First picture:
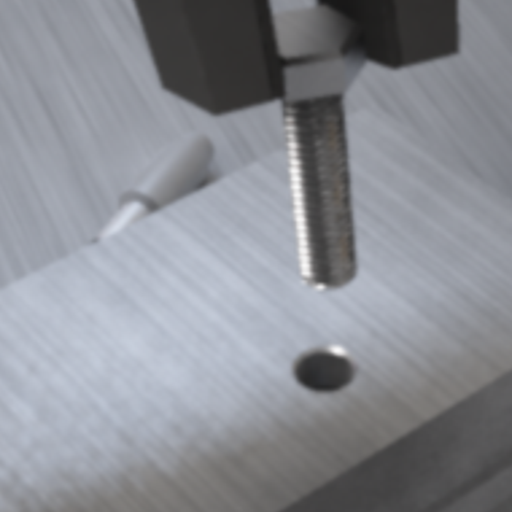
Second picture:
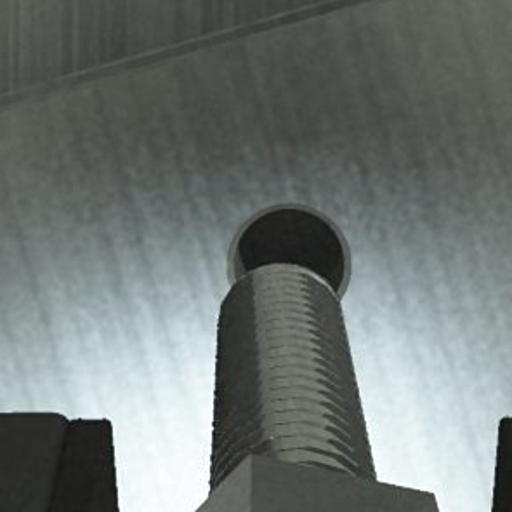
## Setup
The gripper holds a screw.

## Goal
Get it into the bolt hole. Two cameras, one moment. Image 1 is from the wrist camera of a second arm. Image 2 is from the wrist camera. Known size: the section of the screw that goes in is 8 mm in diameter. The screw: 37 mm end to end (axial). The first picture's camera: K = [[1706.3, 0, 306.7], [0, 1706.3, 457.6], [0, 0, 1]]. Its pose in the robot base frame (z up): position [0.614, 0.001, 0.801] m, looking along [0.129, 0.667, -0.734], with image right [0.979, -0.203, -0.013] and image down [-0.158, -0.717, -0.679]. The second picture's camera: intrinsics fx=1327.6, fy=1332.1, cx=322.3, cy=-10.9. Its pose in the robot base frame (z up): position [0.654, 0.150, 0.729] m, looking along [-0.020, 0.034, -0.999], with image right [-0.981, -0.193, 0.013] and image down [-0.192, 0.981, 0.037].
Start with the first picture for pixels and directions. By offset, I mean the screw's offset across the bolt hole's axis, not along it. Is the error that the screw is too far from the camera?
No
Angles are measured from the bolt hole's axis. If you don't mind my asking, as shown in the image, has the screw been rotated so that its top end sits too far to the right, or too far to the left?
Its top end sits 4° too far to the left.
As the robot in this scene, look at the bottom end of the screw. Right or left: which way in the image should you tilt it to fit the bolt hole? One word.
left
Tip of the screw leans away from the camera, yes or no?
No
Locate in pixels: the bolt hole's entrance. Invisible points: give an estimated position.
[324, 368]
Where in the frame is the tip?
[329, 273]
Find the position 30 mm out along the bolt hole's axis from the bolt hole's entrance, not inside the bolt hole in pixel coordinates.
[323, 205]
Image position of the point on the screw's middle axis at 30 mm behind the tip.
[310, 81]
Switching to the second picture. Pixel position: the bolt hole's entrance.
[289, 265]
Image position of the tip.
[280, 322]
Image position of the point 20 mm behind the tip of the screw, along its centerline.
[292, 479]
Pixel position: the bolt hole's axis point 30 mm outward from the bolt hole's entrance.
[281, 403]
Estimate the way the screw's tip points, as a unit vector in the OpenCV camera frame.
[-0.06, -0.12, 0.99]
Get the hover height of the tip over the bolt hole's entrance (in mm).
19.0 mm
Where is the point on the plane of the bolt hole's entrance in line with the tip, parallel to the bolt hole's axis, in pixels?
[285, 250]
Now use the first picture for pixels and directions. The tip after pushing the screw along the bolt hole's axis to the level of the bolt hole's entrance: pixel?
[329, 373]
